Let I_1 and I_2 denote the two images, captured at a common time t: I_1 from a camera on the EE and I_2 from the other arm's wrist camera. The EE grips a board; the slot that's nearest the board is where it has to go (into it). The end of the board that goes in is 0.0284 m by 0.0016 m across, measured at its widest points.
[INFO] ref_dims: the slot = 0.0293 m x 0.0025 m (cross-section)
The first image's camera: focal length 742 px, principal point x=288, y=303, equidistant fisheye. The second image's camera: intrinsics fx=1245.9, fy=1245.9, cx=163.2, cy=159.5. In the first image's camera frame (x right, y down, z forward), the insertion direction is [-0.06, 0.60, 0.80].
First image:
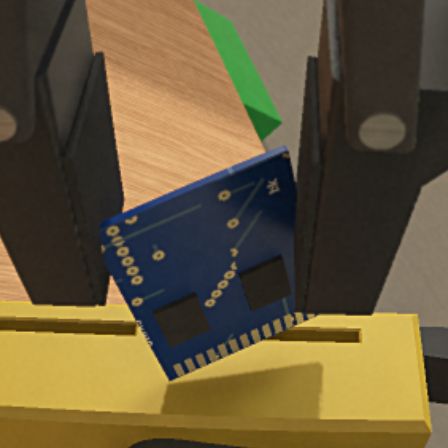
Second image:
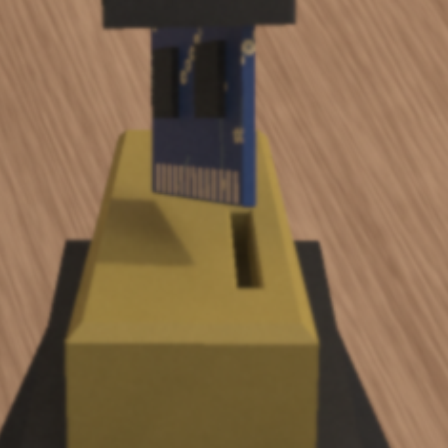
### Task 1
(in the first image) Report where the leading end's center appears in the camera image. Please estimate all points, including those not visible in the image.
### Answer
x=244, y=344
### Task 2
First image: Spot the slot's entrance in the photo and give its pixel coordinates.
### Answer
x=278, y=333
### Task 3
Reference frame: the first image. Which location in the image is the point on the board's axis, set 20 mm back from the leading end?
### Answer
x=218, y=271
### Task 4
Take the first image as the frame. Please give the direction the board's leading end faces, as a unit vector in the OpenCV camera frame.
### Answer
[0.15, 0.58, 0.80]
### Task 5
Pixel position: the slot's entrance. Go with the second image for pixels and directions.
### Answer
x=243, y=244
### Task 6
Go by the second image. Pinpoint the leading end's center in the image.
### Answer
x=199, y=199
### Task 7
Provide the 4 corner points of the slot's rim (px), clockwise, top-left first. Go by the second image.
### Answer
x=229, y=209, x=248, y=209, x=260, y=287, x=237, y=287
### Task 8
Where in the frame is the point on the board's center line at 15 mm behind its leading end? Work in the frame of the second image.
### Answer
x=198, y=76
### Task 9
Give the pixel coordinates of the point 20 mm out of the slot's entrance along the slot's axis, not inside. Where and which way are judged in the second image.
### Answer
x=245, y=78
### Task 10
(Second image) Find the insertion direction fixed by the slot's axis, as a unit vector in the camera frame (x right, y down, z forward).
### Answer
[0.00, 0.97, 0.25]
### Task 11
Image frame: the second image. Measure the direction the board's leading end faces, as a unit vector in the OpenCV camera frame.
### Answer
[0.01, 1.00, 0.04]
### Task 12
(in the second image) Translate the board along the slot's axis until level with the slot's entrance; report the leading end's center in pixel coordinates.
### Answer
x=199, y=229
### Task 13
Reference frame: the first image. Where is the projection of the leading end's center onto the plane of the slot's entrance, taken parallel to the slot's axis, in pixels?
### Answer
x=244, y=357
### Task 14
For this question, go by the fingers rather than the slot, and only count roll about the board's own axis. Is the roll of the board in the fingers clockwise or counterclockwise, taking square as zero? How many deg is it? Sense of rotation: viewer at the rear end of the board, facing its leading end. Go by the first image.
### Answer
23 deg counterclockwise
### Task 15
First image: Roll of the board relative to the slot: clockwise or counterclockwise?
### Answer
counterclockwise
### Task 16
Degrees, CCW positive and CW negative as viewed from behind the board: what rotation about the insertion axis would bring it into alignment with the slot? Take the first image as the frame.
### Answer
-23°
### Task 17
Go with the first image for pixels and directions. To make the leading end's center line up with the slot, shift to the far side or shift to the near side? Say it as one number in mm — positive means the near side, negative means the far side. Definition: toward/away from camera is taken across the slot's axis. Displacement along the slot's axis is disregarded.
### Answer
-5.3
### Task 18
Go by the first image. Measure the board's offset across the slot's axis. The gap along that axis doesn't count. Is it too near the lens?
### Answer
Yes
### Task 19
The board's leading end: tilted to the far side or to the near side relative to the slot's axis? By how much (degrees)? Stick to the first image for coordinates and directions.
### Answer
1 deg to the far side
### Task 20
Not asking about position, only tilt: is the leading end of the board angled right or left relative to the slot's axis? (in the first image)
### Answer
right
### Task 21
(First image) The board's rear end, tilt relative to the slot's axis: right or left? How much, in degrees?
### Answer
12 deg left
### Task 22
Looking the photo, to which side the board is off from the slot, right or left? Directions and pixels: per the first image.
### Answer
Left
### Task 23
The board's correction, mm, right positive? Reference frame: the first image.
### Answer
5.7 mm
